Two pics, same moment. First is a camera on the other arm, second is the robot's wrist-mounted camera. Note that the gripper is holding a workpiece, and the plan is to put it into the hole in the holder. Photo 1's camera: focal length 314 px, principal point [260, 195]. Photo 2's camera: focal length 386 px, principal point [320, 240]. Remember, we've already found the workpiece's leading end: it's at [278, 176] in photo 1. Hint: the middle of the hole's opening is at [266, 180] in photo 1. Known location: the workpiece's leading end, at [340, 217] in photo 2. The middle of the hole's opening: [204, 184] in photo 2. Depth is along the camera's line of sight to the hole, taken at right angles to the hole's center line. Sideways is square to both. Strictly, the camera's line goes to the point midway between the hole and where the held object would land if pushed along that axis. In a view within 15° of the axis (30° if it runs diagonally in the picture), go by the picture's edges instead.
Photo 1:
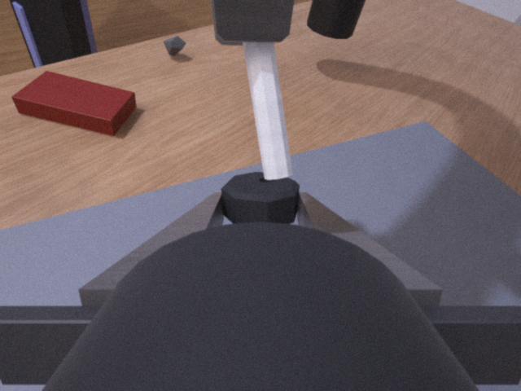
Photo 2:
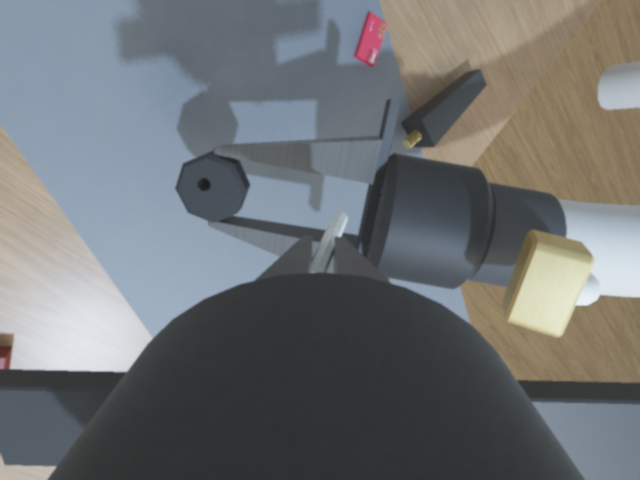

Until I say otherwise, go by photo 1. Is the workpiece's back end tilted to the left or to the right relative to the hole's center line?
left
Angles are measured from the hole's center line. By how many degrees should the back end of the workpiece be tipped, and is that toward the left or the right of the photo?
10.0°, toward the right.
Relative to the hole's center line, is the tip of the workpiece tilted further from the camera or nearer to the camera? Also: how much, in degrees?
nearer, 10.6°
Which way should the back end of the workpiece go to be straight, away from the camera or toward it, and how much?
Toward the camera, 10.6 degrees.
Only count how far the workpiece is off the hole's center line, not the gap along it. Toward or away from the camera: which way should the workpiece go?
Away from the camera
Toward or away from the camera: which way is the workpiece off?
Toward the camera
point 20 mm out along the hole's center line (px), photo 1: [266, 142]
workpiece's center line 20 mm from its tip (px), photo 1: [266, 99]
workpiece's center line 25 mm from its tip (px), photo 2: [330, 239]
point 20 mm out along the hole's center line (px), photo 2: [192, 192]
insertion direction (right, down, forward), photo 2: [0.01, -0.34, 0.94]
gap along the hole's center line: 28 mm
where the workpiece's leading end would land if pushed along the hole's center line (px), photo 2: [338, 203]
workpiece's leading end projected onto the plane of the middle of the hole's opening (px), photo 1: [275, 267]
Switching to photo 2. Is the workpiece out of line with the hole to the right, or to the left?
right
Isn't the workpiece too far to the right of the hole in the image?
Yes
